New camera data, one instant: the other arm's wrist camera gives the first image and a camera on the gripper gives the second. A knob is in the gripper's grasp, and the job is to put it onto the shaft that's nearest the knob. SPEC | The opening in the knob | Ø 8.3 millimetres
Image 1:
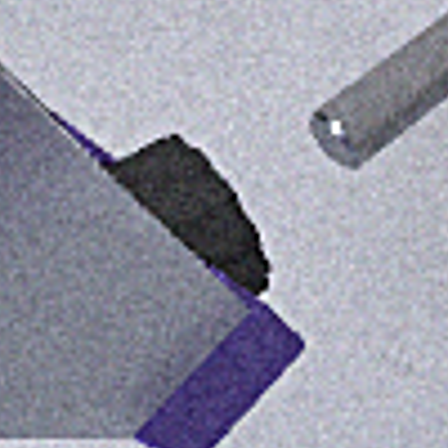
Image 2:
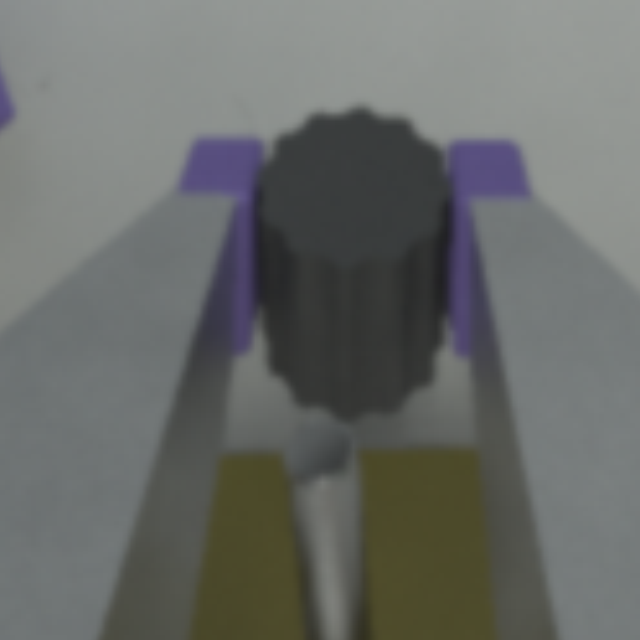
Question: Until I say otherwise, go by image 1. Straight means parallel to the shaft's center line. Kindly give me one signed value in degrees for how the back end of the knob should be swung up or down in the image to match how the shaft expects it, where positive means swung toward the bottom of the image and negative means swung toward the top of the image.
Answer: +6°
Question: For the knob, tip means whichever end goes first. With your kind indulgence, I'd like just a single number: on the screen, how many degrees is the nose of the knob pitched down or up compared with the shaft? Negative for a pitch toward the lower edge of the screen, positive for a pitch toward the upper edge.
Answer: -6°
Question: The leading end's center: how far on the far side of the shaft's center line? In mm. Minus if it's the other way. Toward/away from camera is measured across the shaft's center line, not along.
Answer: 5.2
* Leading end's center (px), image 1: (216, 212)
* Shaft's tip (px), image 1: (330, 143)
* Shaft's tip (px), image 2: (320, 448)
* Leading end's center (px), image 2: (354, 331)
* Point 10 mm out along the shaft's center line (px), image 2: (313, 379)
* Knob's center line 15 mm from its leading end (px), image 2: (353, 231)
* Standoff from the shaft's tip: 13.1 mm
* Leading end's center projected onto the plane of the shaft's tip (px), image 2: (361, 421)
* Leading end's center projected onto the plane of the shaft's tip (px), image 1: (309, 142)
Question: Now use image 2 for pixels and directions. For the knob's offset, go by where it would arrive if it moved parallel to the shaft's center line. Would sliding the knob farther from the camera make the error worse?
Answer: Yes
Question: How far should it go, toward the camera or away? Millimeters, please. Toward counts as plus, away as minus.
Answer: +2.5 mm
